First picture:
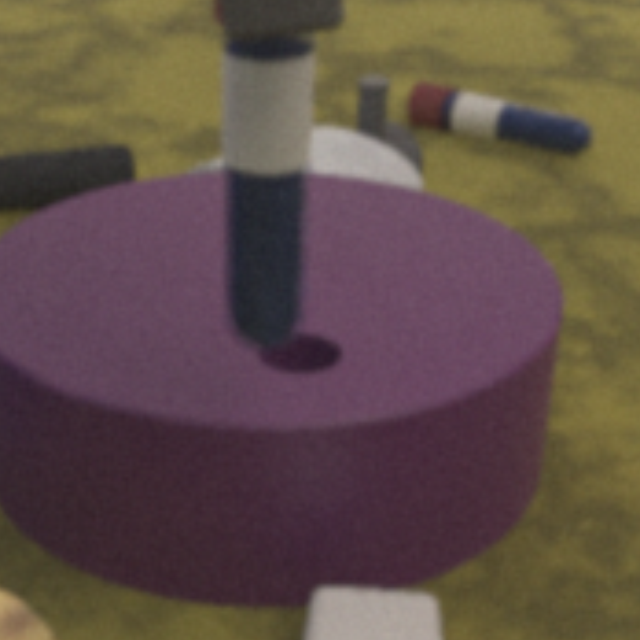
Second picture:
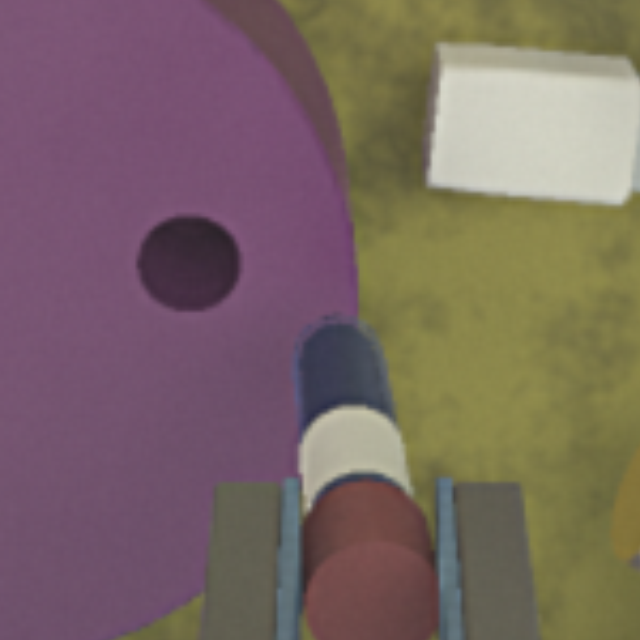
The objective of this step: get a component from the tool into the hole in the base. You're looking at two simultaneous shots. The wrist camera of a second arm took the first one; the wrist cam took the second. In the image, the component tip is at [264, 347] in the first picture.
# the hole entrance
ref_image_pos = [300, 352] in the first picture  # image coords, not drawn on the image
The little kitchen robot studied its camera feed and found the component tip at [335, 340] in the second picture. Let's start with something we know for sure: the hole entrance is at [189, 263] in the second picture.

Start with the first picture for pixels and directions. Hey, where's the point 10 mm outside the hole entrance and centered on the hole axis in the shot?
[302, 277]
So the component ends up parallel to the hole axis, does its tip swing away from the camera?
No
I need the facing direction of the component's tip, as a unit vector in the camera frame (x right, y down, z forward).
[-0.01, 0.85, 0.52]
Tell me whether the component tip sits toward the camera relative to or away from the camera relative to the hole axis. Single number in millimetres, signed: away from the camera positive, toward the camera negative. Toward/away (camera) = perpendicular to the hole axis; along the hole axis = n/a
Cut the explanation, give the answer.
-14.3
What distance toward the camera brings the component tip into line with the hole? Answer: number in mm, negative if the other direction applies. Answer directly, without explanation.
-14.3
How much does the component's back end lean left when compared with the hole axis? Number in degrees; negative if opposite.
0
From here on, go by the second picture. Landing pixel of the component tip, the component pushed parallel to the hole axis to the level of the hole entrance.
[332, 304]
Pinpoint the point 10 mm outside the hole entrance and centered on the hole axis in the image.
[185, 307]
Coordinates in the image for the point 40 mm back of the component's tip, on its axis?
[369, 571]
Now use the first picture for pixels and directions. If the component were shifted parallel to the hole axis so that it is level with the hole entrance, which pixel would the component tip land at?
[263, 412]
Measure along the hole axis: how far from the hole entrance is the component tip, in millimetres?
8.2 mm
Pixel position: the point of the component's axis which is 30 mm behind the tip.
[268, 75]
